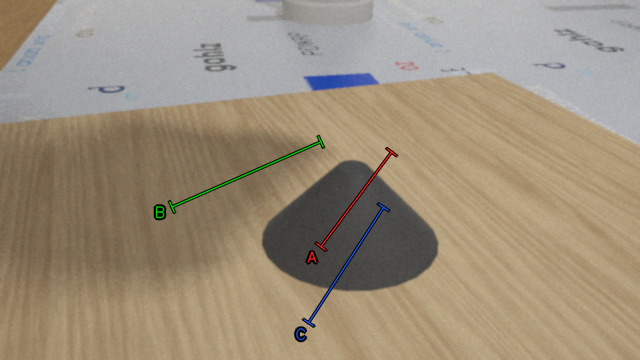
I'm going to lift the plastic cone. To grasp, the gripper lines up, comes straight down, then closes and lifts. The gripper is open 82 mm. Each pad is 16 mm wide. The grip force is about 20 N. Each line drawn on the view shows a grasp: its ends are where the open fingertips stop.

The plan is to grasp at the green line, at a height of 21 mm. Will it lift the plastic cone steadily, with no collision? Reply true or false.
false
